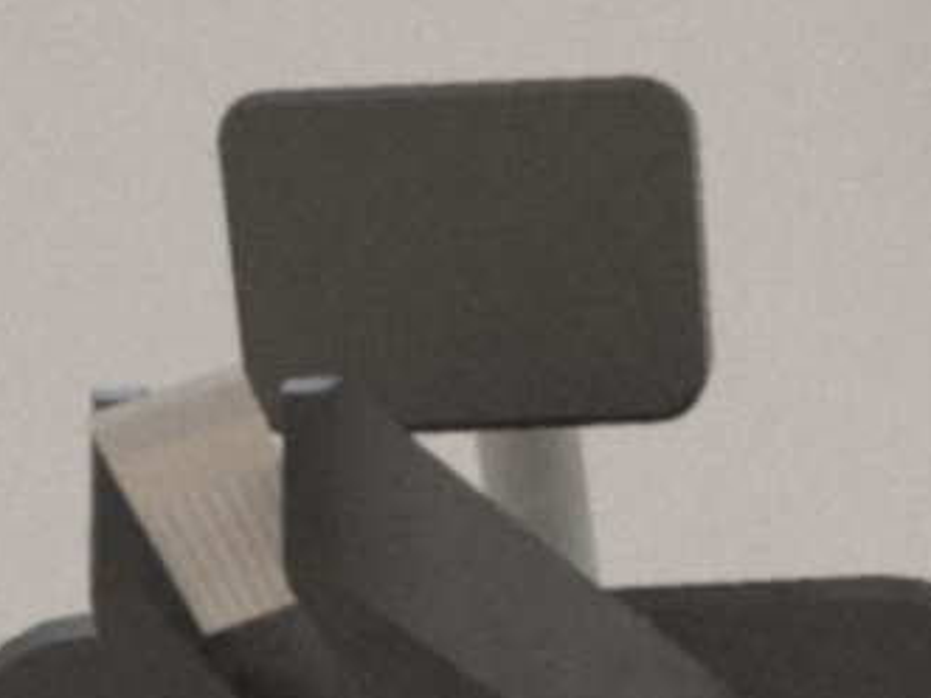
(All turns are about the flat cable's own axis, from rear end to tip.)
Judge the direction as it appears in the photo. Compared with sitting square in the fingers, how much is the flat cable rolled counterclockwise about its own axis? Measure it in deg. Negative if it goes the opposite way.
20
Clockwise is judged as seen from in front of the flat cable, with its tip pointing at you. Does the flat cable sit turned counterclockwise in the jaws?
Yes
